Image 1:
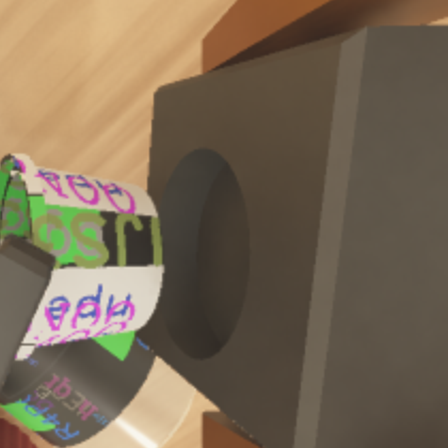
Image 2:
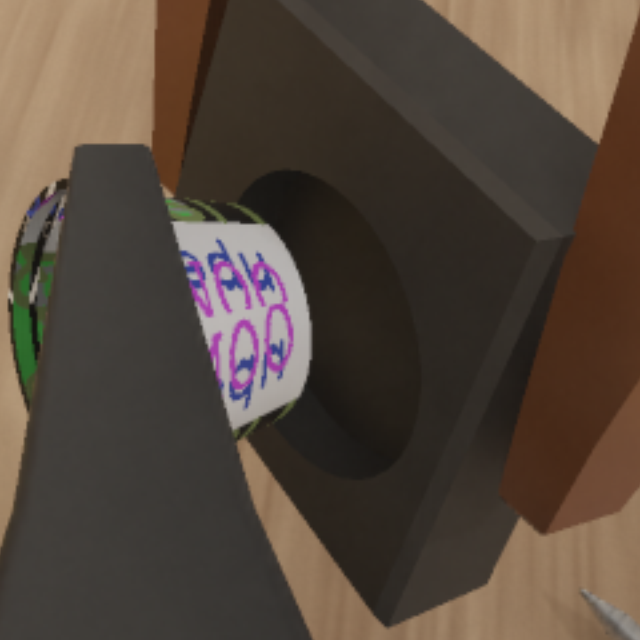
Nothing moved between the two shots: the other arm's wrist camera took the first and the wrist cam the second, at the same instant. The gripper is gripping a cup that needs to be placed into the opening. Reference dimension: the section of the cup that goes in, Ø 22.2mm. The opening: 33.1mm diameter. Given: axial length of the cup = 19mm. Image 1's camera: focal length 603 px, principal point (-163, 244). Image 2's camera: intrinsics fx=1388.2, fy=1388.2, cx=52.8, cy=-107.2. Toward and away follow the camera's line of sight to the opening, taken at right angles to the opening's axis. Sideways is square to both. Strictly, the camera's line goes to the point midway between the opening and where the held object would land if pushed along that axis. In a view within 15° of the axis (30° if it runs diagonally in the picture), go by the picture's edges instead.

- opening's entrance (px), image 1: (193, 253)
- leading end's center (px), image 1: (127, 257)
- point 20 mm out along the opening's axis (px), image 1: (62, 250)
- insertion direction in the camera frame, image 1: [0.99, 0.02, -0.14]
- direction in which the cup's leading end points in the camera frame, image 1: [1.00, 0.01, -0.05]
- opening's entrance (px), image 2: (312, 321)
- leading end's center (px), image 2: (238, 311)
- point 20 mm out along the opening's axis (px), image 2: (159, 365)
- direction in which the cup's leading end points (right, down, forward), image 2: [0.85, 0.00, 0.52]
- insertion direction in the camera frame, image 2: [0.87, -0.08, 0.48]
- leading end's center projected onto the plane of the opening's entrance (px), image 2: (324, 288)
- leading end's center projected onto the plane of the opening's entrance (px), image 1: (208, 259)
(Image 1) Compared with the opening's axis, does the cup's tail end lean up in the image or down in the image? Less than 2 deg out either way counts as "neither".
neither
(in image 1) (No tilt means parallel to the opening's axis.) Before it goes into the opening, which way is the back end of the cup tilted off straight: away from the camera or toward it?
The back end is tilted 5.2° toward the camera.
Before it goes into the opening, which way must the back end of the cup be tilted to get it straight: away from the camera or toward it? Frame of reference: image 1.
The back end must be tilted 5.2° away from the camera.
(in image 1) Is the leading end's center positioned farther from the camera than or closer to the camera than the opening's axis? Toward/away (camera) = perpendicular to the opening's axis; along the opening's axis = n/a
closer
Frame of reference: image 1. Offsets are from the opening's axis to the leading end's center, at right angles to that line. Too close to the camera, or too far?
Too close.
